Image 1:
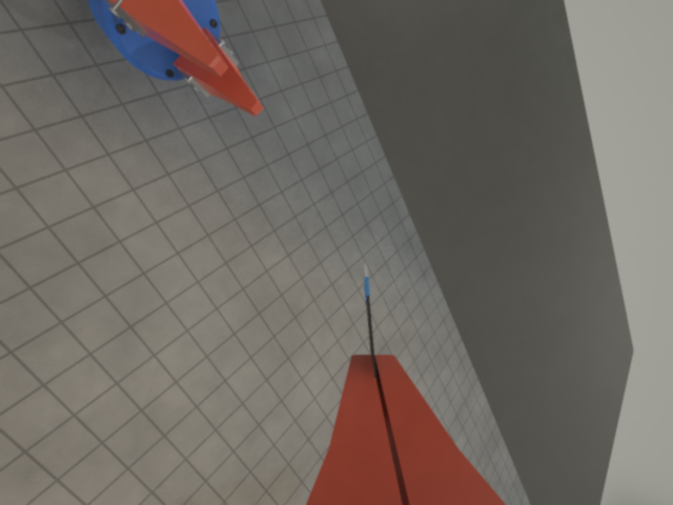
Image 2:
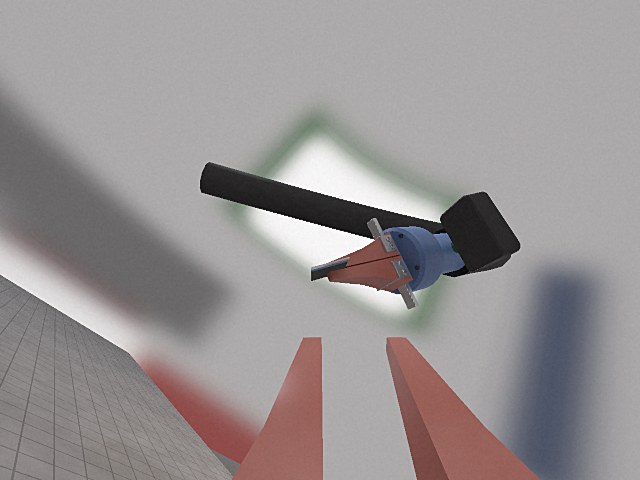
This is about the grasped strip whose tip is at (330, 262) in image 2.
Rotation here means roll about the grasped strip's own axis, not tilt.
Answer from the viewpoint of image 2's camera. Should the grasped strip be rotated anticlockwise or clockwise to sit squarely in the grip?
anticlockwise
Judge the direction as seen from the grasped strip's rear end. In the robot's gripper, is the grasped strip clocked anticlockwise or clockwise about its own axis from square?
anticlockwise
